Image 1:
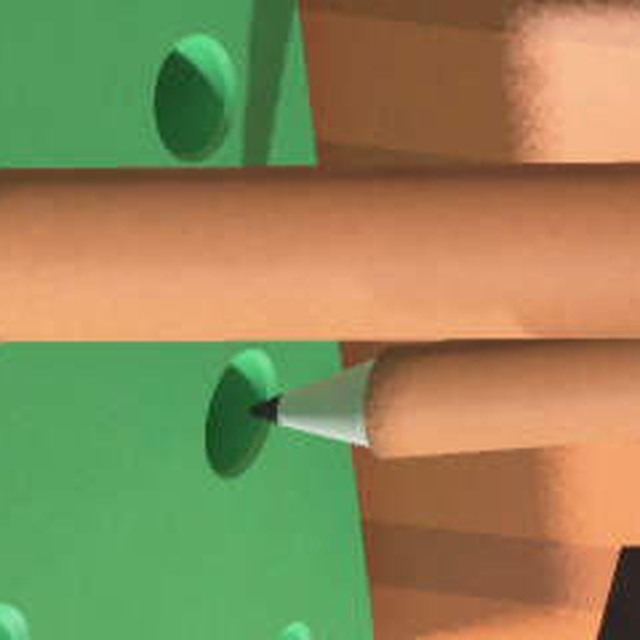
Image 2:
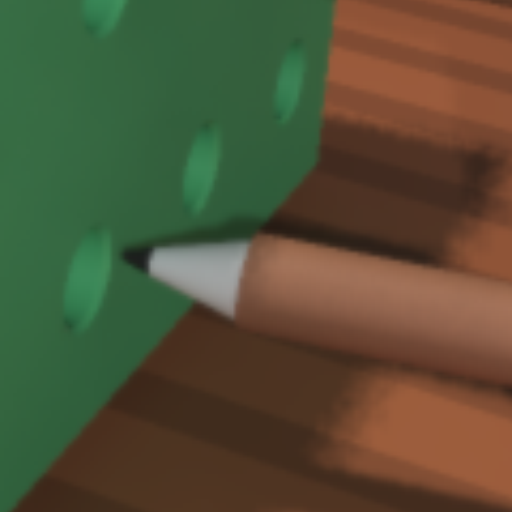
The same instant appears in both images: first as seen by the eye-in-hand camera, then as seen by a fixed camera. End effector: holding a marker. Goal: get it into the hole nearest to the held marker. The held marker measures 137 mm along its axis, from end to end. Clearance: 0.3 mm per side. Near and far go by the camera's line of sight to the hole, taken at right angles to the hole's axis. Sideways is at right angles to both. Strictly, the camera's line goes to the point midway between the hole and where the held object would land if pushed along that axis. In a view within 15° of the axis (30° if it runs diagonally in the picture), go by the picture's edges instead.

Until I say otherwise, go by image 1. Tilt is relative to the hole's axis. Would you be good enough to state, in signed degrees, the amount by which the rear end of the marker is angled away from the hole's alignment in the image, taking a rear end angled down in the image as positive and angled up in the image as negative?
-3.7°

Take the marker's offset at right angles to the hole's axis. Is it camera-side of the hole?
Yes.

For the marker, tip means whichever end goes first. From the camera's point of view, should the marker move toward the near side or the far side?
Toward the far side.

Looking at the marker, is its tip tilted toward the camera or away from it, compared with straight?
away
